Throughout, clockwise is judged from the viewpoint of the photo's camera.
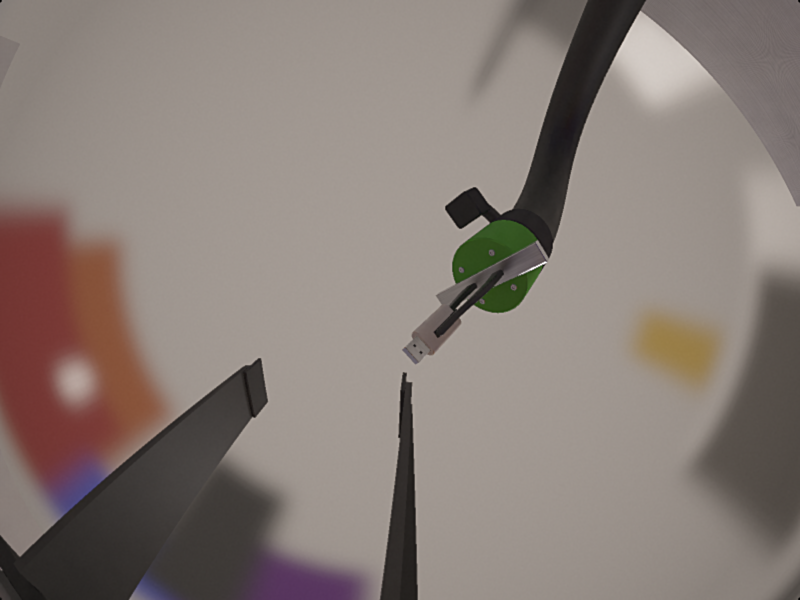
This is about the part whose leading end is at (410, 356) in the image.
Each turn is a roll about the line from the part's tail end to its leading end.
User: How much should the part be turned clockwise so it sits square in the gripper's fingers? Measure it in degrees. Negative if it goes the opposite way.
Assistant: 11
